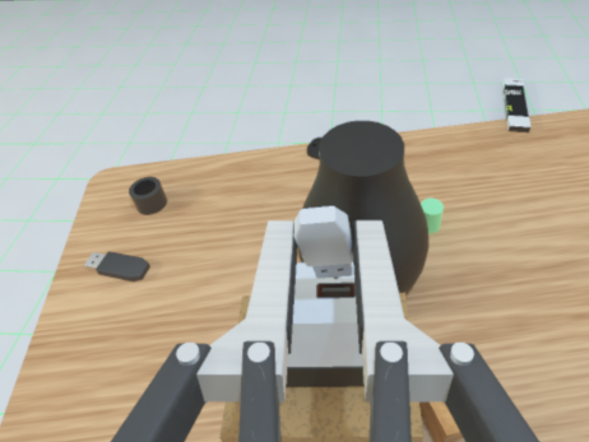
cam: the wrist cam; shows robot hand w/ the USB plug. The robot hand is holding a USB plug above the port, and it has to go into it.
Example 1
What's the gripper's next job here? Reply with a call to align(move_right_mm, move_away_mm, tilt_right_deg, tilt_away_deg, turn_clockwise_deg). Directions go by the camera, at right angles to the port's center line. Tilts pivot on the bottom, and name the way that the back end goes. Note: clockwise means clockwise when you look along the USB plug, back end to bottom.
align(0.0, -0.8, 5, 10, 1)
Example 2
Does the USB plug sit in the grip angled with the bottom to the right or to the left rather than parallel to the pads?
right
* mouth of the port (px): (335, 290)
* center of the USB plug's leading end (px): (334, 271)
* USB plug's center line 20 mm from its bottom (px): (325, 243)
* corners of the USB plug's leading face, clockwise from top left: (316, 266), (352, 263), (352, 276), (316, 279)
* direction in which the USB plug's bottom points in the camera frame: [0.14, 0.60, 0.79]
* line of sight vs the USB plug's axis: 25 deg
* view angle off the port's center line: 32 deg
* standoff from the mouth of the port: 10.4 mm
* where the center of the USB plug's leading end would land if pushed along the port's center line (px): (335, 288)
